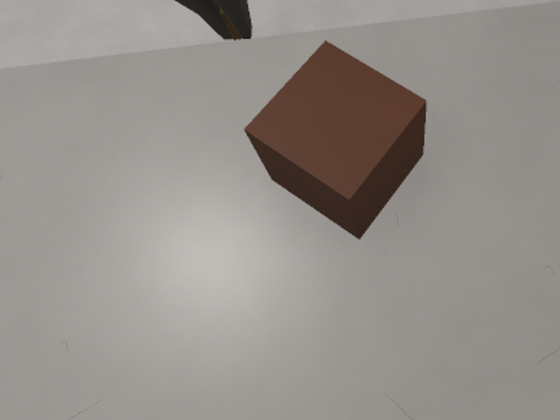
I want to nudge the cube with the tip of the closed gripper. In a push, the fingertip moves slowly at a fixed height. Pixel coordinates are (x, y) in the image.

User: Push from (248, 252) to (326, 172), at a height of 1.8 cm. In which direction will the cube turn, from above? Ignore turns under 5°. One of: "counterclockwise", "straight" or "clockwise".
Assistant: straight
